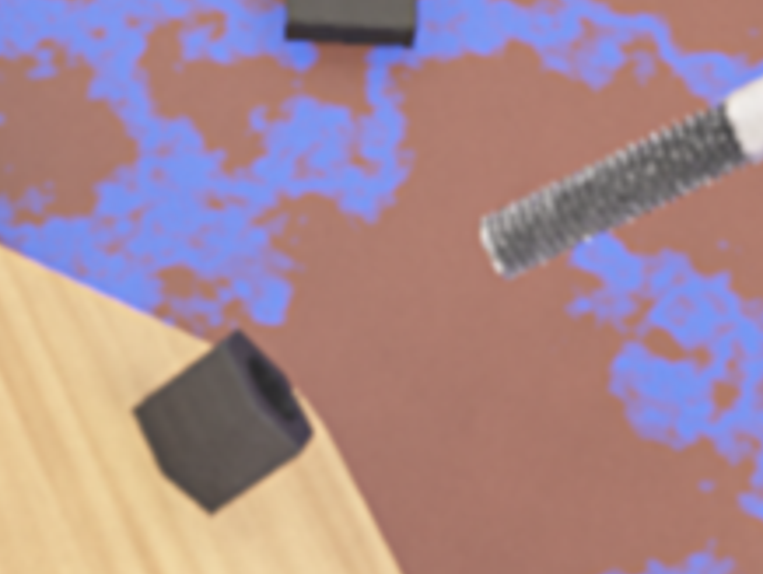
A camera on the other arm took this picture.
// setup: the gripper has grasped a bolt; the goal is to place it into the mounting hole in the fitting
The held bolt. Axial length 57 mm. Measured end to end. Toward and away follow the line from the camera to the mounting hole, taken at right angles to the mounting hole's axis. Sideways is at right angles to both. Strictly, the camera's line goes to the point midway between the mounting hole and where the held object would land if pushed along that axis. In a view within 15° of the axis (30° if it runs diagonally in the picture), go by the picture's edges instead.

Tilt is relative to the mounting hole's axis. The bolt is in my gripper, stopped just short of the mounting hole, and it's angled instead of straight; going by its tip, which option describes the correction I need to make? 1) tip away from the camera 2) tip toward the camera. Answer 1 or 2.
2
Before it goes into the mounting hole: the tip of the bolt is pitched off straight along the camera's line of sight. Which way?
Away from the lens
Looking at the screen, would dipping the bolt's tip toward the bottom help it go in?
Yes
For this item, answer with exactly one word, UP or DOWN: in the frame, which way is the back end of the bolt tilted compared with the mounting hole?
DOWN
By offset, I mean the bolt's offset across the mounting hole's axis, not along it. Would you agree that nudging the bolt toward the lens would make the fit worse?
No
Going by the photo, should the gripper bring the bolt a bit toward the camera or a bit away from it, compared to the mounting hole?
A bit toward the camera, 17.8 mm.
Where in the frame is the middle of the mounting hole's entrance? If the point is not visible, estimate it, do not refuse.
(271, 388)
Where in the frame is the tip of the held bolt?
(495, 249)
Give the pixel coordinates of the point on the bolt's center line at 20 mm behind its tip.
(660, 169)
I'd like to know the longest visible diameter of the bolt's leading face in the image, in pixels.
67 px
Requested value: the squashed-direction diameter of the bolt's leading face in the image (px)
17 px
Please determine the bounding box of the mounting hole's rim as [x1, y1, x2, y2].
[246, 355, 295, 421]
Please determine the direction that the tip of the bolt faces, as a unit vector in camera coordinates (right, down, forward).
[-0.82, 0.32, 0.47]
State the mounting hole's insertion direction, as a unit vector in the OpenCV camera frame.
[-0.78, 0.50, 0.37]
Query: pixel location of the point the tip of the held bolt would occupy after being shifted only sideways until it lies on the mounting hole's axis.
(468, 247)
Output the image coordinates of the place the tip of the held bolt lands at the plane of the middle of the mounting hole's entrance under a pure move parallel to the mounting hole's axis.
(315, 377)
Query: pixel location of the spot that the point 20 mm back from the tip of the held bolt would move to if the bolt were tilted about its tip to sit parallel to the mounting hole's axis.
(647, 141)
